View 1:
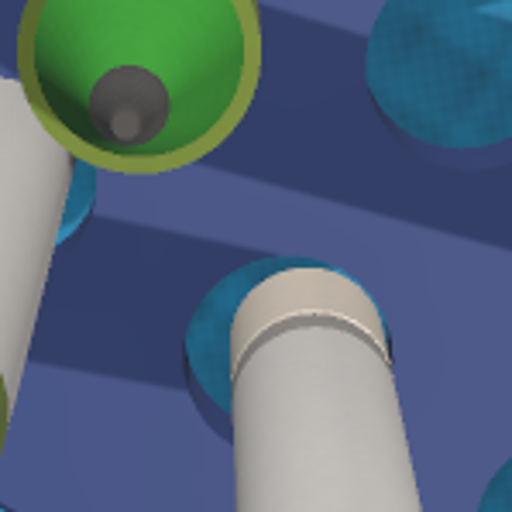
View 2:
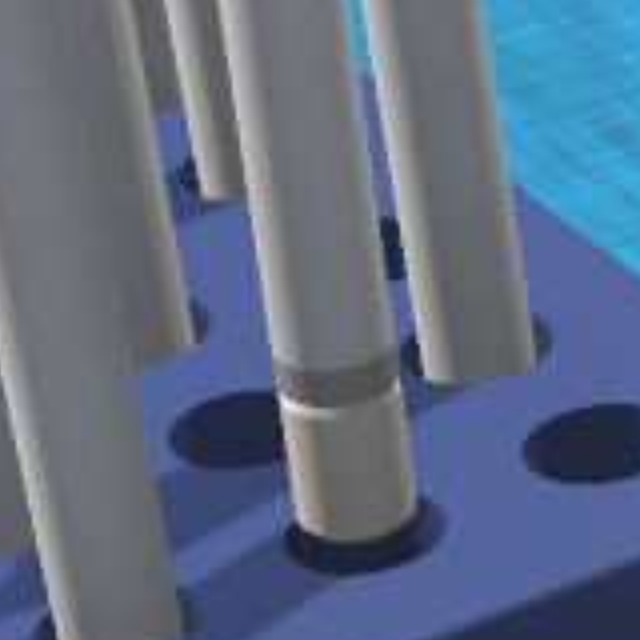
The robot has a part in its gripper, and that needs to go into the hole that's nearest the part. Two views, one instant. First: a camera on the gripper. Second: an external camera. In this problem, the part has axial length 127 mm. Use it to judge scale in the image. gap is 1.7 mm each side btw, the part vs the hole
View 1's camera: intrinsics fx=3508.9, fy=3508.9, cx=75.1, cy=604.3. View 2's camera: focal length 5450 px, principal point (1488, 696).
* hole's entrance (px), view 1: (287, 359)
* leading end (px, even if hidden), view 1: (306, 338)
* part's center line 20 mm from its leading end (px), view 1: (317, 426)
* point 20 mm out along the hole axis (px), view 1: (293, 439)
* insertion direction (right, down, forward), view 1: [0.04, -0.29, 0.96]
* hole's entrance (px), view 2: (366, 532)
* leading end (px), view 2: (358, 519)
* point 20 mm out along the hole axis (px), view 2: (326, 305)
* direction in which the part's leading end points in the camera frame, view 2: [0.01, 0.84, 0.55]
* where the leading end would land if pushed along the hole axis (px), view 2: (359, 522)
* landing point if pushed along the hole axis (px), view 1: (306, 338)
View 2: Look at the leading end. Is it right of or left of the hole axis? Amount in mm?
0 mm
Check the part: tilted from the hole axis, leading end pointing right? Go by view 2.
no
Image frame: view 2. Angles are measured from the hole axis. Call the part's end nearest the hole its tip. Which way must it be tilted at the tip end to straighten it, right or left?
right
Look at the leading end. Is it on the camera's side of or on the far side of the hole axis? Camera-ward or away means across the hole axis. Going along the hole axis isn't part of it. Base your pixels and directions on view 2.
far side
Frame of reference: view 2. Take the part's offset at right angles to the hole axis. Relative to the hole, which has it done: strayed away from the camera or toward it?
away
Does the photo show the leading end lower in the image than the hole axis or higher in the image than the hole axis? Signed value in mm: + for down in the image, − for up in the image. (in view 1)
-1
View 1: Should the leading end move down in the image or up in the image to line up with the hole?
down
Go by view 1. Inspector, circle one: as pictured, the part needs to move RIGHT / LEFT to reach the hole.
Left
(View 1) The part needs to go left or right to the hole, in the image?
Left
